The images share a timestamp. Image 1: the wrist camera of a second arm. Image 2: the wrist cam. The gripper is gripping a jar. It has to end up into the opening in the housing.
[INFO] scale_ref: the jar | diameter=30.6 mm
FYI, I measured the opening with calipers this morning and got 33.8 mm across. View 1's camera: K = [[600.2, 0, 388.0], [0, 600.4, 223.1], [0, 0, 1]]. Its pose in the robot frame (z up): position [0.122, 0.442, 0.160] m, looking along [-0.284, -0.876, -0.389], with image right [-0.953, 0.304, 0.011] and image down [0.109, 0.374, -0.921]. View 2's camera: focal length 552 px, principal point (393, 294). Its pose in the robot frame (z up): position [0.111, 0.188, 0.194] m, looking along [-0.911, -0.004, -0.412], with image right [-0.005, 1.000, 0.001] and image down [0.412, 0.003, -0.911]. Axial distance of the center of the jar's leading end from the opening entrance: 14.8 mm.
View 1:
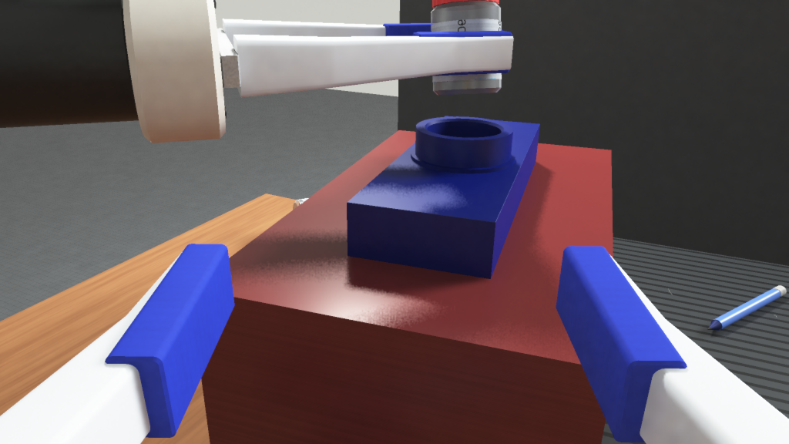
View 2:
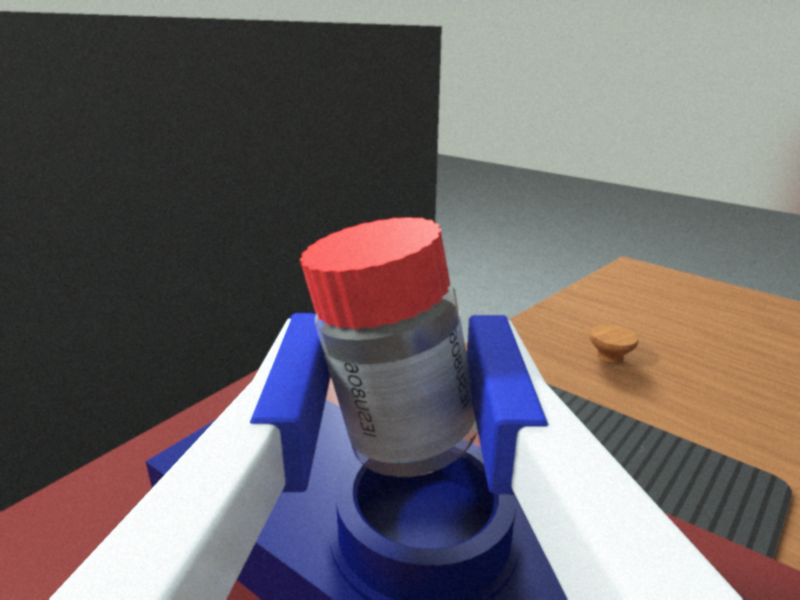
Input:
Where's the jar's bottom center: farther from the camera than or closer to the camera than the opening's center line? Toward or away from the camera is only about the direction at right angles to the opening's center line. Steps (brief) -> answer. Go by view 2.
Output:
View 2: bottom at (416, 436), opening at (425, 488)
View 1: bottom at (467, 93), opening at (464, 127)
Let g be the gap along the axis, d the offset away from view 2's camera, and s the offset to the right in view 2
s ≈ -2.6 mm
In view 2 it looks 11.6 mm out along the axis: 0.72 g + 0.69 d + 0.01 s = 11.6
In view 1 it looks 0.3 mm across the axis (right is positive): 0.93 d + 0.37 s = 0.3
Solving: g = 14.8 mm, d = 1.4 mm
So: farther
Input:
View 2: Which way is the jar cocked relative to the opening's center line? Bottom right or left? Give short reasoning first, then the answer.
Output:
Bottom at (416, 436)
30 mm back along its center line: (390, 327)
If it were straight, that would be at (418, 325)
The difference has a component of 28.2 px left
At about 4.6 px/mm, that's 28.2 / 4.6 = 6.1 mm
Its top leans asin(6.1 / 30) = 12° that way, so its bottom points right
So: right
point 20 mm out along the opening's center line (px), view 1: (466, 83)
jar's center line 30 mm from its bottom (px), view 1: (465, 24)
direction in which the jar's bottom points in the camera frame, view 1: [0.04, 0.98, 0.20]
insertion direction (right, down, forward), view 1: [-0.01, 0.92, 0.39]
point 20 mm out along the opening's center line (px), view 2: (427, 422)
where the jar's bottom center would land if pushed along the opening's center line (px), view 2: (415, 484)
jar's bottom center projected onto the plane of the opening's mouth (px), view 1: (465, 125)
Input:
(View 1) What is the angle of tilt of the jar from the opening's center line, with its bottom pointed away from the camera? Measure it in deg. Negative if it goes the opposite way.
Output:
-11
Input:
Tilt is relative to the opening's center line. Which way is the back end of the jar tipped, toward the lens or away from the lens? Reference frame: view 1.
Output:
Away from the lens
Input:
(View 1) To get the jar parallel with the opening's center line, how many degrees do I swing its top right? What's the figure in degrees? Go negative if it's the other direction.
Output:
5
